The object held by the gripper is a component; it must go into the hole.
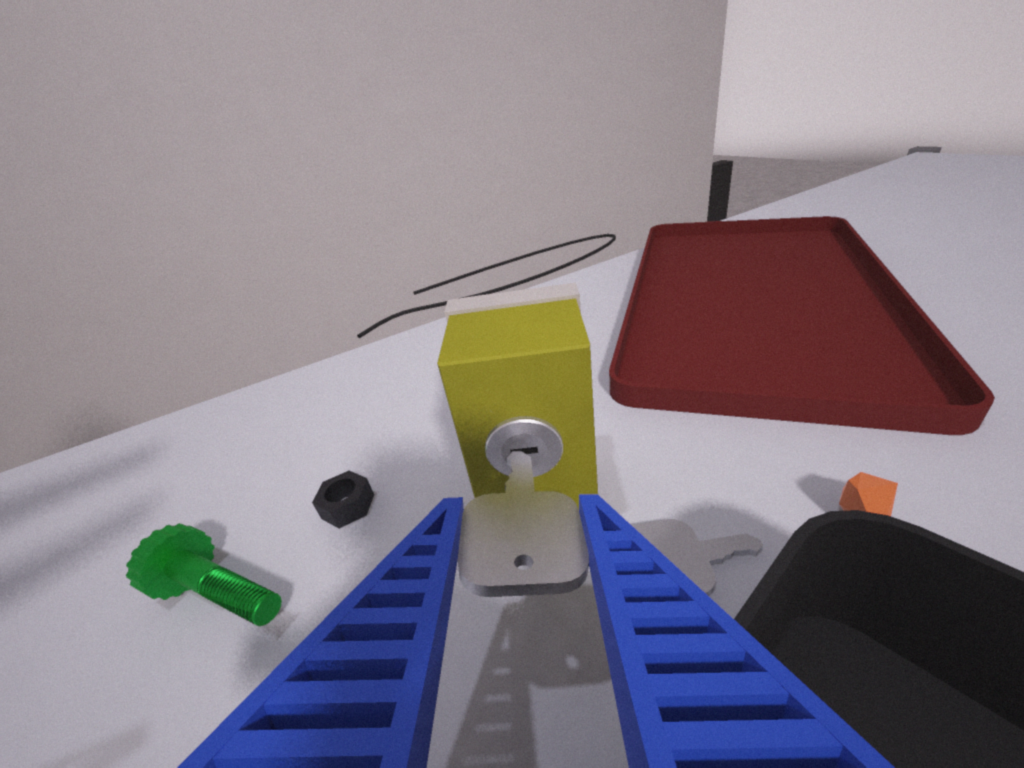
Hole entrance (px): (524, 451)
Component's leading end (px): (516, 454)
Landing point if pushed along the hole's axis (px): (516, 447)
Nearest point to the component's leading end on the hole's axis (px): (524, 458)
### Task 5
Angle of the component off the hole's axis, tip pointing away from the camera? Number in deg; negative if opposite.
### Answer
8
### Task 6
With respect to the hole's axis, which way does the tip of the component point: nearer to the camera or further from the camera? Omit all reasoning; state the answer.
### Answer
Further
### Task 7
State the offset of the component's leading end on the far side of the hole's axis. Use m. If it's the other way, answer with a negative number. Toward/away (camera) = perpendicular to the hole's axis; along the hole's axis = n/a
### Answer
-0.002
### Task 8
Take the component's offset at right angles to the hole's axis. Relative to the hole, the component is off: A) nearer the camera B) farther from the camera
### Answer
A
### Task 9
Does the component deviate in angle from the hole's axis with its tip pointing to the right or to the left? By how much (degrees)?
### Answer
Left, 1°
